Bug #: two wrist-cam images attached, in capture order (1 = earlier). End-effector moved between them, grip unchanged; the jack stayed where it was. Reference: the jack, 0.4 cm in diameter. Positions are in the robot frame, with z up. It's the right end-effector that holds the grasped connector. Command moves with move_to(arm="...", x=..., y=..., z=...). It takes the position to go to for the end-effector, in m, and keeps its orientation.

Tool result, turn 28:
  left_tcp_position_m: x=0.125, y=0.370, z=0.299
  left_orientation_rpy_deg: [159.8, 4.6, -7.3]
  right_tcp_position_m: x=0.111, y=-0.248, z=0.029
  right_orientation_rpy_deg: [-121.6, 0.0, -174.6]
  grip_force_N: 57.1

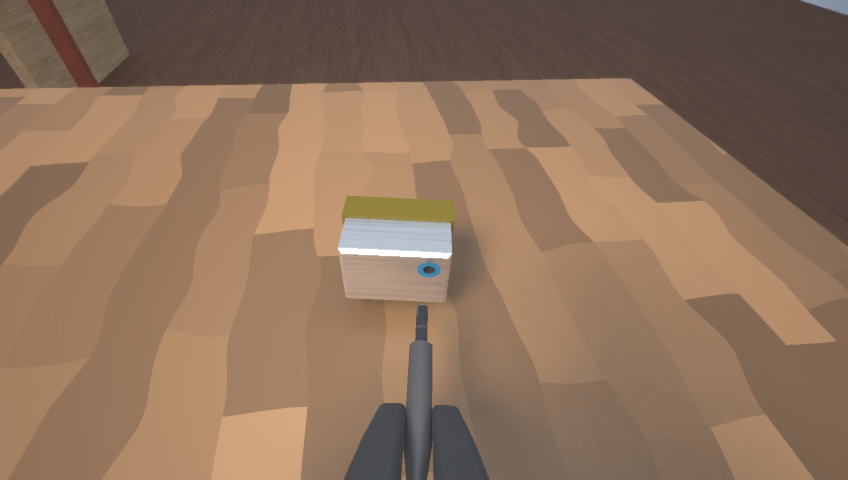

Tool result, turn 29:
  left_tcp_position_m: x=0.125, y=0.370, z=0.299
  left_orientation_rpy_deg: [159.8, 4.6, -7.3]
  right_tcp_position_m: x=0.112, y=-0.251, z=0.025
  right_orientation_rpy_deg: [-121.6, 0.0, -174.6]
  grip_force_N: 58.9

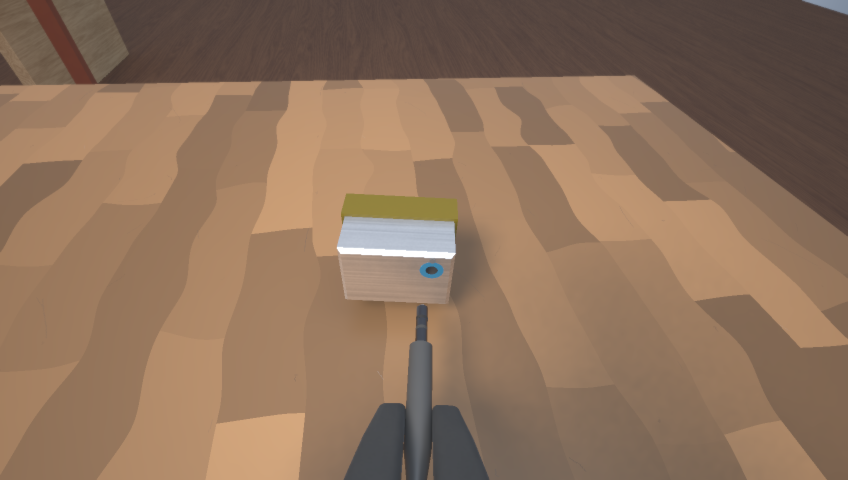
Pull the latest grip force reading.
58.9 N
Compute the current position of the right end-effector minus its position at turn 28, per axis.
x=0.001, y=-0.003, z=-0.004
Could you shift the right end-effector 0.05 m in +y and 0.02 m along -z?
move_to(arm="right", x=0.112, y=-0.201, z=0.005)
